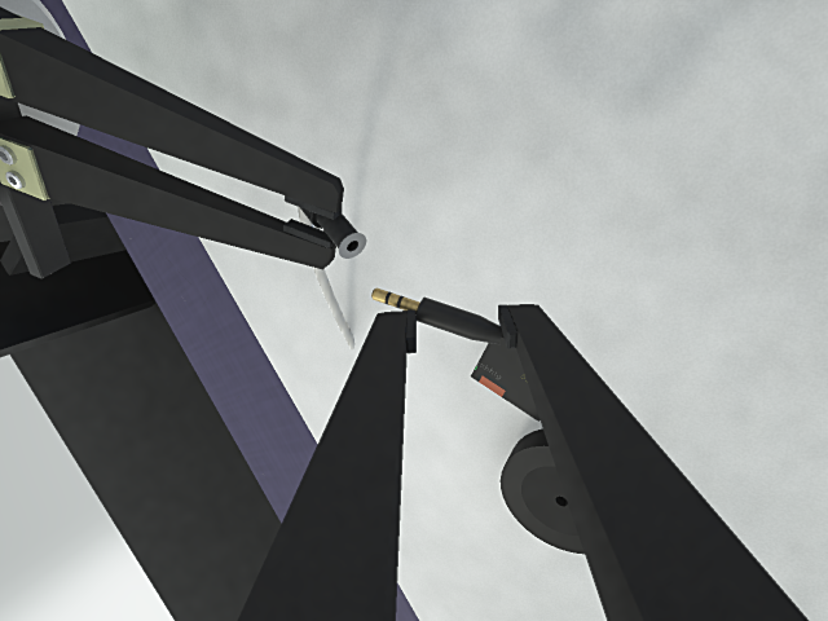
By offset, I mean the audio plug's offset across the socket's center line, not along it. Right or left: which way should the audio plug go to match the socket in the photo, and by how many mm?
Right, 4 mm
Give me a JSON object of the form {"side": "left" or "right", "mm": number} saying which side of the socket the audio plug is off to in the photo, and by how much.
{"side": "left", "mm": 4}
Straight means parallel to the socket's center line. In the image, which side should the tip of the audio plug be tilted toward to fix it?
Right
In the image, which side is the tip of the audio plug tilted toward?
Left
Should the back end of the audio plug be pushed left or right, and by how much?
Left, 31°
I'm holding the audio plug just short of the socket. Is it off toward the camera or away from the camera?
It's off away from the camera.
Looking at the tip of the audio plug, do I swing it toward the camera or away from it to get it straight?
Away
